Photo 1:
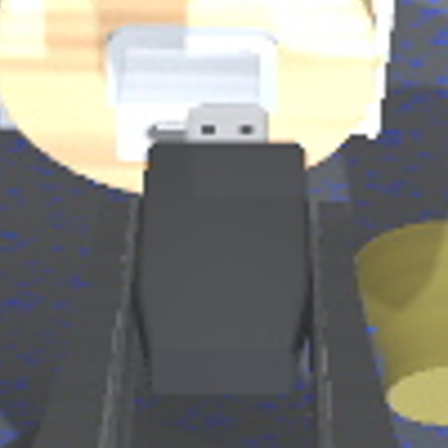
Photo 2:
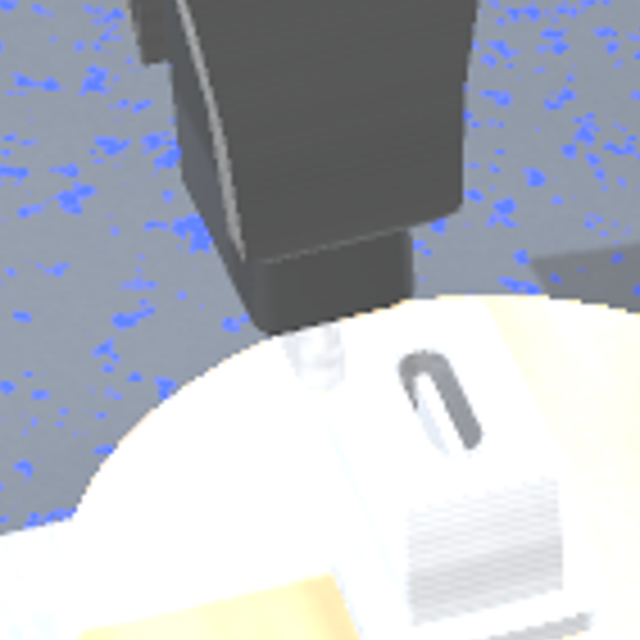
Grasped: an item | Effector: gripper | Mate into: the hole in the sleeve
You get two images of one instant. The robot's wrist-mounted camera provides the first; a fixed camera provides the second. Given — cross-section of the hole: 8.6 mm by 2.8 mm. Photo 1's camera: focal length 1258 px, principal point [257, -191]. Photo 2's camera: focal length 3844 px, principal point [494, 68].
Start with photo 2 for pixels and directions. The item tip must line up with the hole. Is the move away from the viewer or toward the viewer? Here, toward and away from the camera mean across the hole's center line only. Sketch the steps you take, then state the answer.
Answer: Photo 2: tip at [305, 346], hole at [439, 401]
Photo 1: tip at [228, 113], hole at [188, 134]
Let g be the gap along the axis, d the offset away from photo 2's camera, and s the offset to the right in photo 2
s ≈ -6.7 mm
In photo 2 it looks 3.3 mm out along the axis: 0.77 g + 0.64 d + 0.01 s = 3.3
In photo 1 it looks 3.9 mm across the axis (right is positive): 0.98 d - 0.2 s = 3.9
Solving: g = 2.2 mm, d = 2.6 mm
So: toward
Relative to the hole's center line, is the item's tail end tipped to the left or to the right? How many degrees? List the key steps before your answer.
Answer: Tip at [305, 346]
10 mm back along its center line: [292, 193]
If it were straight, that would be at [292, 193]
The difference has a component of 0.0 px to the right
At about 19.77 px/mm, that's 0.0 / 19.77 = 0.0 mm
Its tail end leans asin(0.0 / 10) = 0° that way
So: 0°
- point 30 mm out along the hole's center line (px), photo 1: [173, 405]
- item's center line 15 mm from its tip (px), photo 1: [224, 238]
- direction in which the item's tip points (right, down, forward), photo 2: [0.04, 0.82, 0.57]
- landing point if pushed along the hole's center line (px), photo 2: [308, 380]
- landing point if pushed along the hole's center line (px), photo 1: [228, 96]
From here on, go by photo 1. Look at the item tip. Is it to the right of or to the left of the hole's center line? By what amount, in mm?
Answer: 4.0 mm right
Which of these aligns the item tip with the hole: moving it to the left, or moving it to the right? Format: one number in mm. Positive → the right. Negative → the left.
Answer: -4.0
